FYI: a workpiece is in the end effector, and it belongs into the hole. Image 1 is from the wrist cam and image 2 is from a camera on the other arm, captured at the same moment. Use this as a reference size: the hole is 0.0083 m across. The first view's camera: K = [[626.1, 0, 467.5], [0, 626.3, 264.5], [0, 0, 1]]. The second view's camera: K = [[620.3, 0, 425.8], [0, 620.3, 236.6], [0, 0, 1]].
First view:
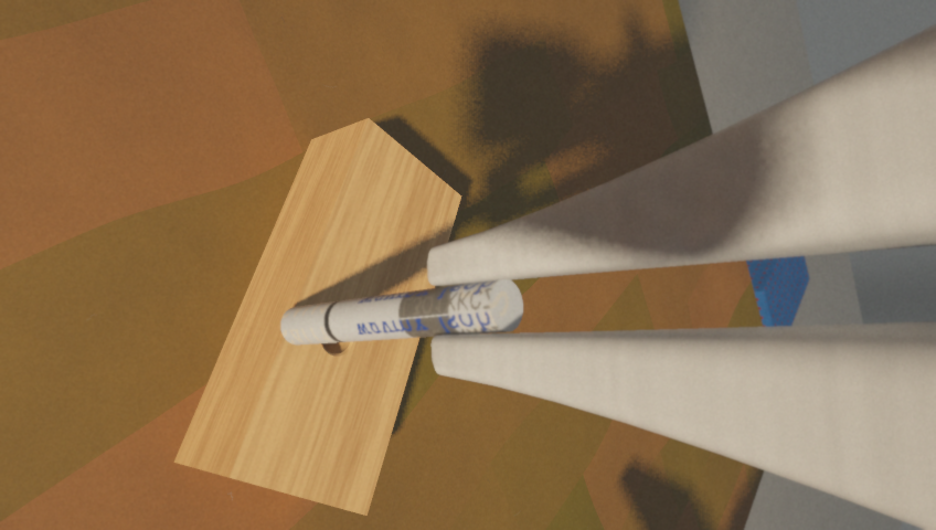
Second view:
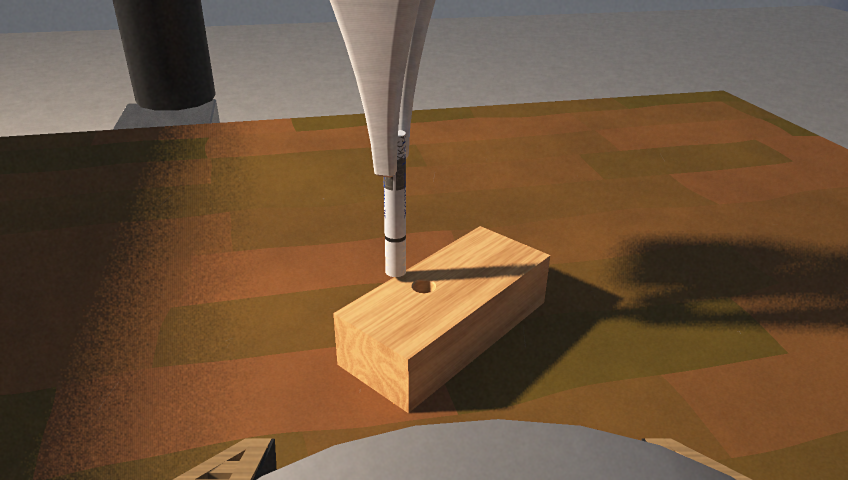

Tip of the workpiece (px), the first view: (297, 325)
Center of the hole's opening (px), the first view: (337, 335)
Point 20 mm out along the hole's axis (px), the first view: (399, 333)
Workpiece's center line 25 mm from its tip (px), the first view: (377, 317)
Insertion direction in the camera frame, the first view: [-0.75, 0.09, 0.66]
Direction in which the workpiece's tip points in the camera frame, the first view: [-0.74, 0.12, 0.66]
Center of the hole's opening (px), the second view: (423, 286)
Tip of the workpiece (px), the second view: (395, 271)
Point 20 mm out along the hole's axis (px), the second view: (424, 239)
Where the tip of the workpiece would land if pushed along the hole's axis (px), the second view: (395, 277)
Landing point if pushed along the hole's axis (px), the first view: (290, 326)

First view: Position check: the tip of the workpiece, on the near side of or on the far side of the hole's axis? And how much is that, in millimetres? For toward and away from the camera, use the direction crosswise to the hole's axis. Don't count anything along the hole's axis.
11.7 mm to the near side

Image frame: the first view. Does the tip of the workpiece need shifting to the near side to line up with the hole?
No

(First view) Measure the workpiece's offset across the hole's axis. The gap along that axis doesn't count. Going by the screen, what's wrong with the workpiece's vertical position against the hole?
It's high

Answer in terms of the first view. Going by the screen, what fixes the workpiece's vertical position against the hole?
Bring it lower

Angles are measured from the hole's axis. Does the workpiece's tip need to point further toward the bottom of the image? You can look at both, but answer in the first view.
No

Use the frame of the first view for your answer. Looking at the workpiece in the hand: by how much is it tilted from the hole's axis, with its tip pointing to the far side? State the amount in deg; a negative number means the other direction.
0

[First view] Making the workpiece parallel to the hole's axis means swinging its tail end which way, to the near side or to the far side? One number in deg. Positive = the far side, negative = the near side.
0
